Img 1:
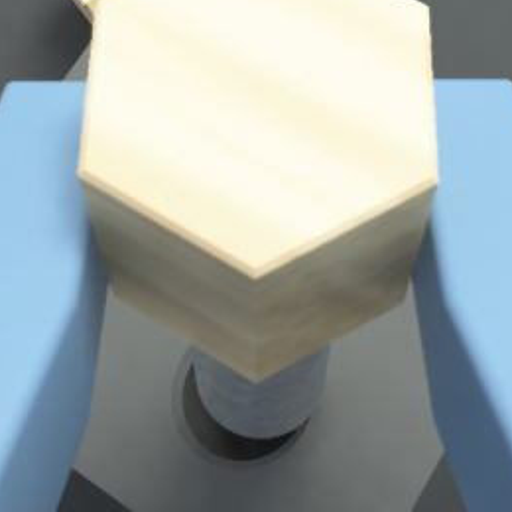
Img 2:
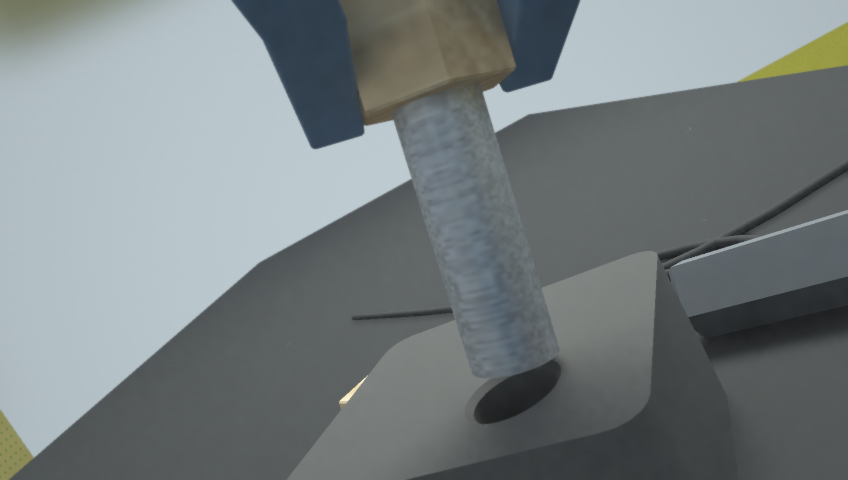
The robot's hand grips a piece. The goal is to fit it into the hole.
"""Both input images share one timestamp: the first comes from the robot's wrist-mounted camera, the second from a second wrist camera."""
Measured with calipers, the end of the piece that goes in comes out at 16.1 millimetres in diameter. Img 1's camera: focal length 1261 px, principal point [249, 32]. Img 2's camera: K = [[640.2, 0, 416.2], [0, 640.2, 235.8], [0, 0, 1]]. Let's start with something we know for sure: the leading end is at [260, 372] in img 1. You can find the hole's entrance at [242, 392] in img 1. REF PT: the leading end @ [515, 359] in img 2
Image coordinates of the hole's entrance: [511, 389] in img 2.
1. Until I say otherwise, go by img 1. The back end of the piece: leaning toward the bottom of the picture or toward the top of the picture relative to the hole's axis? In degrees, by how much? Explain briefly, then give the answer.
Leading end at [260, 372]
50 mm back along its center line: [260, 214]
If it were straight, that would be at [144, 249]
The difference has a component of 31.0 px toward the top of the picture
At about 10.56 px/mm, that's 31.0 / 10.56 = 2.9 mm
Its back end leans asin(2.9 / 50) = 3° that way, so its leading end points toward the bottom of the picture
Answer: 3° up
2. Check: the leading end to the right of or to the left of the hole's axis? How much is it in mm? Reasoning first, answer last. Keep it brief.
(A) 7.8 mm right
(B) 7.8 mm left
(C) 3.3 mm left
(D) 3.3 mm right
Leading end at [260, 372], hole at [242, 392]
Gap along the axis ≈ 3.9 mm
Pushed straight in, it lands at [267, 379]
Its miss has a component of 25.0 px right
Scale that way ≈ 7.67 px/mm
Offset = 25.0 / 7.67 = 3.3 mm
Answer: D
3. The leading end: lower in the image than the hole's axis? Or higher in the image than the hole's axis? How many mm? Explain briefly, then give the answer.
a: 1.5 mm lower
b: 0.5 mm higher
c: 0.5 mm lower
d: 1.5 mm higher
Leading end at [260, 372], hole at [242, 392]
Gap along the axis ≈ 3.9 mm
Pushed straight in, it lands at [267, 379]
Its miss has a component of 11.8 px toward the top of the picture
Scale that way ≈ 7.97 px/mm
Offset = 11.8 / 7.97 = 1.5 mm
Answer: d
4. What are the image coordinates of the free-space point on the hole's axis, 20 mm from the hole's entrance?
[202, 355]
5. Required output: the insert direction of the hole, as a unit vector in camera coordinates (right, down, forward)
[0.22, 0.46, 0.86]
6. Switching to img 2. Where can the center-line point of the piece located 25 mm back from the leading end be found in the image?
[474, 225]
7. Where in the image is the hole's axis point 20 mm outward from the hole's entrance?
[458, 293]
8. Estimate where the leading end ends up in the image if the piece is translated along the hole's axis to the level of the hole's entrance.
[524, 377]
